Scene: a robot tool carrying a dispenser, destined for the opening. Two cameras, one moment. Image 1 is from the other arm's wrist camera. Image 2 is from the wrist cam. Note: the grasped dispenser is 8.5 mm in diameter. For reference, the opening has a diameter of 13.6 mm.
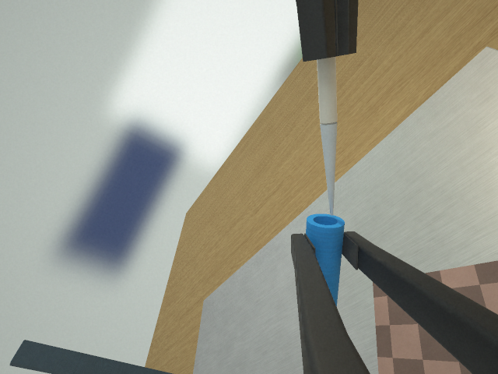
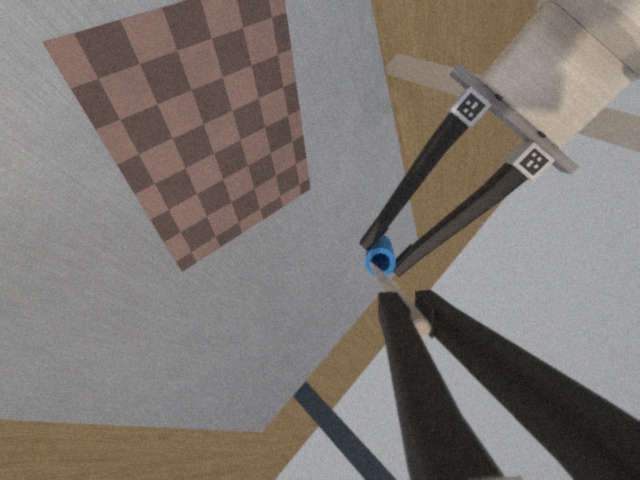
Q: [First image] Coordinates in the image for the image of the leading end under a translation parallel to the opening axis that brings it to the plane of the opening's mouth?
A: x=331, y=217
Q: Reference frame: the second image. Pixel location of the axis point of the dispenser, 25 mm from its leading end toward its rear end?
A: x=378, y=273
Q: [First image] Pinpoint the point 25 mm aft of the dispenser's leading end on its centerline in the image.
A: x=330, y=175
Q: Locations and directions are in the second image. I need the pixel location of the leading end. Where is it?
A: x=370, y=263
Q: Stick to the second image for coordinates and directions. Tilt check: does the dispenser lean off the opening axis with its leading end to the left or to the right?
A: Left
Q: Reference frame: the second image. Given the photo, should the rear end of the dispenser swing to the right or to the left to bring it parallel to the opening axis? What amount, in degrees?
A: Left, 11 degrees
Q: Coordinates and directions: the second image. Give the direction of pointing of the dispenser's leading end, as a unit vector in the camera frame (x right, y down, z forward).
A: [-0.05, -0.19, 0.98]
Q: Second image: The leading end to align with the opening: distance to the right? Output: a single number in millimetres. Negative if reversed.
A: 7
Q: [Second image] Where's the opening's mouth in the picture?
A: x=380, y=262
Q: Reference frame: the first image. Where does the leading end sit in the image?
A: x=331, y=214
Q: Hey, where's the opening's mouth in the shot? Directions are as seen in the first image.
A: x=325, y=220
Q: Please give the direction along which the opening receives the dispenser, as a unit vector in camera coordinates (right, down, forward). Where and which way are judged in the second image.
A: [0.15, -0.19, 0.97]
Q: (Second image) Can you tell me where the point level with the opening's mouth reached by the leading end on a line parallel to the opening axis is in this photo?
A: x=370, y=262
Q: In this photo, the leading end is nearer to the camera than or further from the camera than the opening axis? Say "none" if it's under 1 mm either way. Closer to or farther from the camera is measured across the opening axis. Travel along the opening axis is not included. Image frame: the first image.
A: Further
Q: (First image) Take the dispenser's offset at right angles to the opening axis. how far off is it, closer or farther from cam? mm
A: farther, 6 mm
